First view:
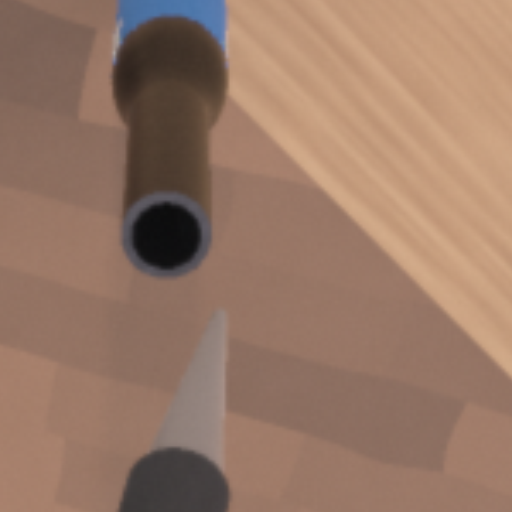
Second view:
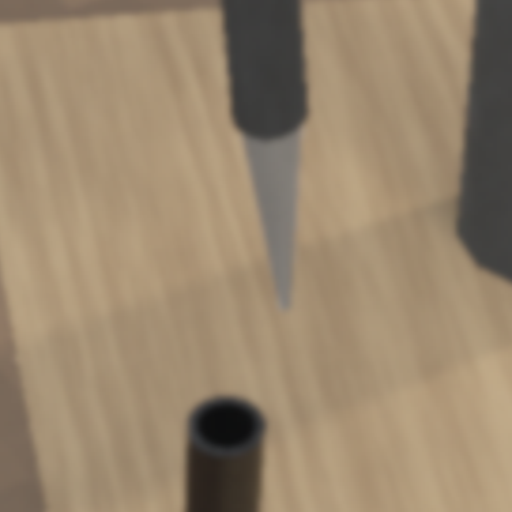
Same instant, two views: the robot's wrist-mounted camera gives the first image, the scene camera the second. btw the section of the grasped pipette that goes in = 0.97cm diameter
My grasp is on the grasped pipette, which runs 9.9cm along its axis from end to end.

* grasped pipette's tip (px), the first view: [220, 315]
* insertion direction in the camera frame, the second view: [0.09, 0.57, 0.82]
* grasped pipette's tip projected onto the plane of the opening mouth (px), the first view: [217, 207]
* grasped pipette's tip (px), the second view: [285, 307]
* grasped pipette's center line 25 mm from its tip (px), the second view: [275, 186]
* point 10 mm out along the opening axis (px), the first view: [165, 269]
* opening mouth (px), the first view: [166, 236]
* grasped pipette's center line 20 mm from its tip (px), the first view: [200, 399]
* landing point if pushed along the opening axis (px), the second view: [277, 432]
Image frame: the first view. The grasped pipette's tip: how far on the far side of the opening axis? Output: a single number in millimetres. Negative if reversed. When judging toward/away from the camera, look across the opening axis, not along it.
-4.3
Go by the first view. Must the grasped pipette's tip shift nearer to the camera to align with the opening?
no
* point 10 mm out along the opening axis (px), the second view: [228, 385]
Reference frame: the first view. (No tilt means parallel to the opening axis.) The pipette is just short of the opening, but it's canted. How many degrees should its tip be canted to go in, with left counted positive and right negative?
+8°
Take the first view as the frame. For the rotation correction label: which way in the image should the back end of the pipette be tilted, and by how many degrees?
Right, 8°
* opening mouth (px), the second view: [226, 425]
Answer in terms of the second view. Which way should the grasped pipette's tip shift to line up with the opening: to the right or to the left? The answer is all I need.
left
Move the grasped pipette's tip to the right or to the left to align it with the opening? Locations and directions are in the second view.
left
